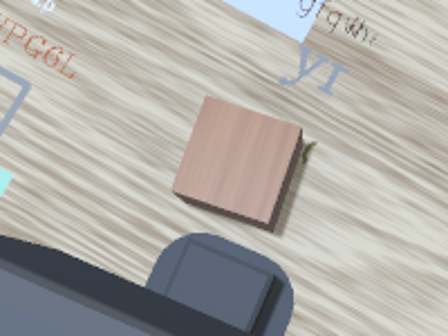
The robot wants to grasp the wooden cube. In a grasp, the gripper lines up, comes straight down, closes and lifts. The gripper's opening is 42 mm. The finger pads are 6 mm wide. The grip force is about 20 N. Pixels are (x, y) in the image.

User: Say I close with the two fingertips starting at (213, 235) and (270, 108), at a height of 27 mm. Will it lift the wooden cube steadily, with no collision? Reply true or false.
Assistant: true
